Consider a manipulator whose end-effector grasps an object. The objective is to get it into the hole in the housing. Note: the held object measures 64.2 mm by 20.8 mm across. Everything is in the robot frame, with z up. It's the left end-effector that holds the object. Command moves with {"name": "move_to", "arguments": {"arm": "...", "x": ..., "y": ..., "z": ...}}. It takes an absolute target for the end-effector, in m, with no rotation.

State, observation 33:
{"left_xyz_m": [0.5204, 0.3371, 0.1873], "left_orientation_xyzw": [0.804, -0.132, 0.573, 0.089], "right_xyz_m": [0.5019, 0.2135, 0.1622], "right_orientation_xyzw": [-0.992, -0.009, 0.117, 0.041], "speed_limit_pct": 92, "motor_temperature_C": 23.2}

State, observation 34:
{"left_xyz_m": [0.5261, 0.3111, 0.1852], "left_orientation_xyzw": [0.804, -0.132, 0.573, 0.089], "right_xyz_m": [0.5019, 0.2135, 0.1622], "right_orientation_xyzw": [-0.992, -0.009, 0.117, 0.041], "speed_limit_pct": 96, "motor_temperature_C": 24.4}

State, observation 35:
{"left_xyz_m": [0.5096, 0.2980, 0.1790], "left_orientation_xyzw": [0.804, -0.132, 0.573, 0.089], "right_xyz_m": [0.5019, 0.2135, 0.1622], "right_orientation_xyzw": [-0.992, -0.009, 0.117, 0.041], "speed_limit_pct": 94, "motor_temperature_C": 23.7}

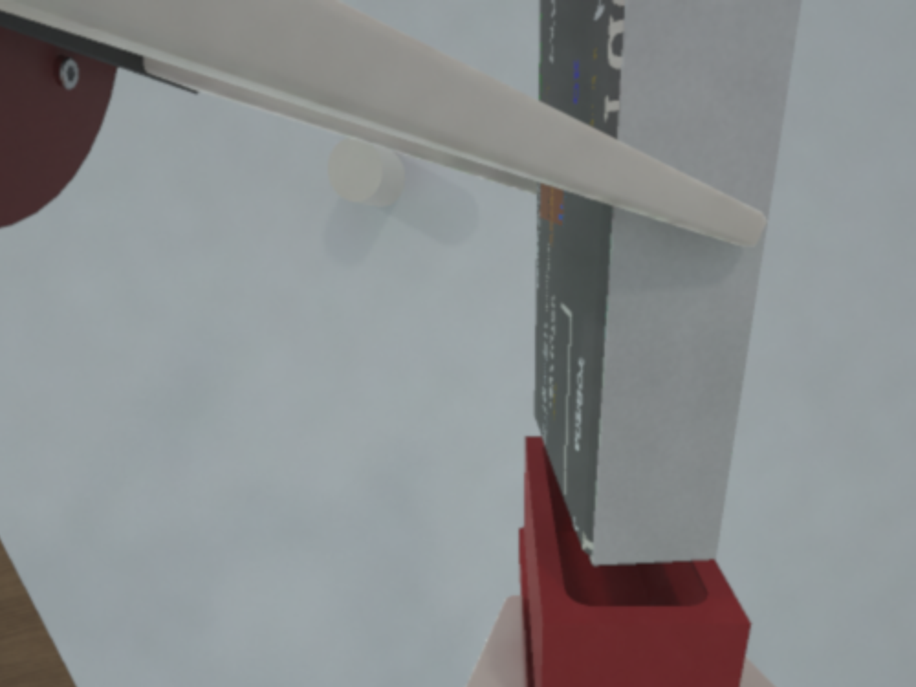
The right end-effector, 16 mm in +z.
{"name": "move_to", "arguments": {"arm": "right", "x": 0.5019, "y": 0.2135, "z": 0.1782}}
